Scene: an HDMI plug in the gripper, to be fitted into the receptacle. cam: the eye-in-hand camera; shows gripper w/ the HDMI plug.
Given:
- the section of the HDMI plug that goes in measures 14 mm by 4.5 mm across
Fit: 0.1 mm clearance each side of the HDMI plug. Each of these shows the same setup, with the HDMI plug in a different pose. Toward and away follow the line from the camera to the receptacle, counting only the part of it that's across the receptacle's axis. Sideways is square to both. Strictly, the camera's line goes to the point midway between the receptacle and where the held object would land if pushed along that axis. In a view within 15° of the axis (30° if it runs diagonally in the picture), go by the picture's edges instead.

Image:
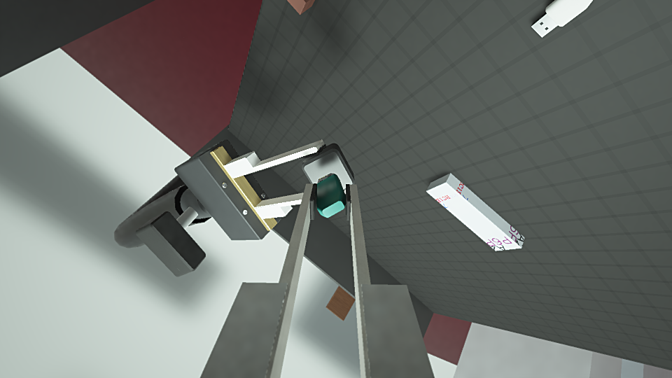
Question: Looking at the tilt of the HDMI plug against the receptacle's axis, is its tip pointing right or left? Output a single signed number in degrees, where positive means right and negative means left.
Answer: -6.4
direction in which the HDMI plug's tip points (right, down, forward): [-0.11, -0.37, 0.92]

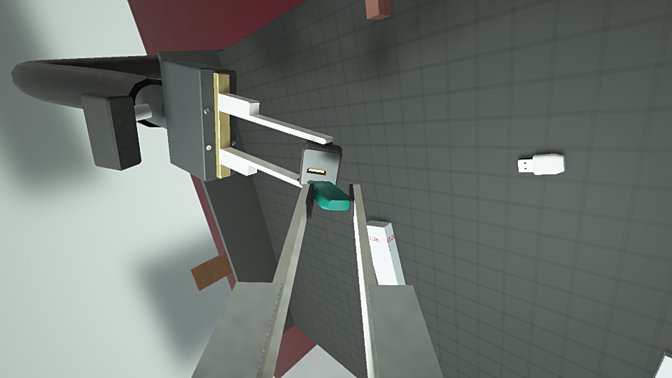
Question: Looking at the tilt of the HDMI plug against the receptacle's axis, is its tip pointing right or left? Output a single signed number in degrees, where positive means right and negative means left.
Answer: -17.2
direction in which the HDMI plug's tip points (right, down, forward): [-0.32, -0.26, 0.91]

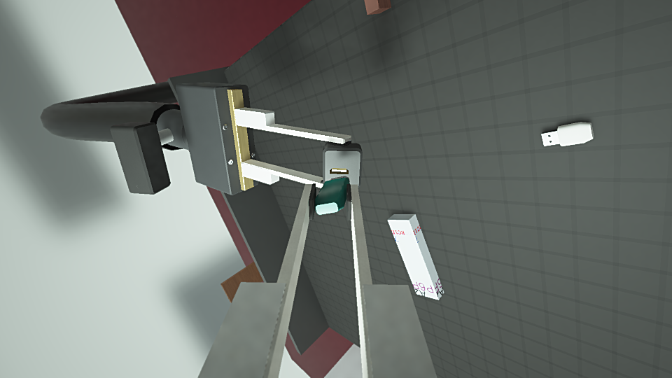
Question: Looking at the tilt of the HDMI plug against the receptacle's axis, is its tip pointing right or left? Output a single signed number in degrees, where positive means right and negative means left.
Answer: +7.7
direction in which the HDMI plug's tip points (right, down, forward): [0.15, -0.35, 0.93]

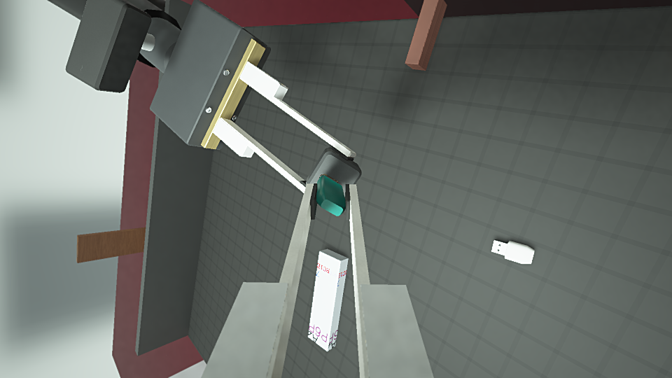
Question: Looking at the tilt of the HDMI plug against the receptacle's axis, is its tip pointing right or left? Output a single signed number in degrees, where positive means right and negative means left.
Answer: -0.1
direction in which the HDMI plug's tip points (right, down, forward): [-0.05, -0.32, 0.94]

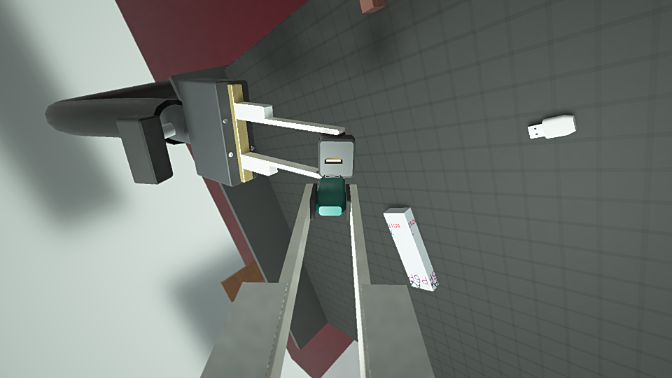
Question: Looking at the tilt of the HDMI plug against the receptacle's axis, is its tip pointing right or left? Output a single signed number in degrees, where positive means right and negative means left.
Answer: 0.0
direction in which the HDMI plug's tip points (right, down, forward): [0.01, -0.41, 0.91]

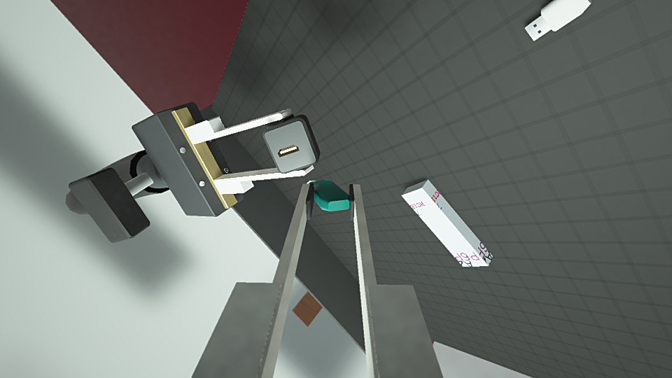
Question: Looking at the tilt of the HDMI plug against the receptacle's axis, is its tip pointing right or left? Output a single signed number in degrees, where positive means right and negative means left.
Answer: -14.6
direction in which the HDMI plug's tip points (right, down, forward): [-0.31, -0.27, 0.91]

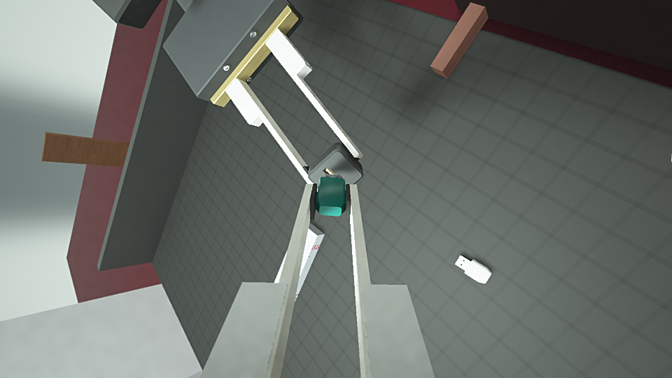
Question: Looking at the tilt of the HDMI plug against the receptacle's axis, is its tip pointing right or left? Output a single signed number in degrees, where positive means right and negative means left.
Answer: +1.1
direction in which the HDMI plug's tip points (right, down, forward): [0.01, -0.41, 0.91]

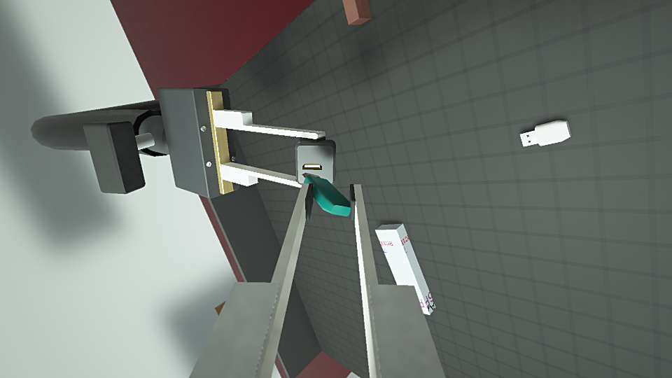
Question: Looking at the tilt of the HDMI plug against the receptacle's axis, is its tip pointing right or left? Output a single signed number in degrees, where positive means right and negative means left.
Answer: -26.1
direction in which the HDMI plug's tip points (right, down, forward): [-0.41, -0.41, 0.81]
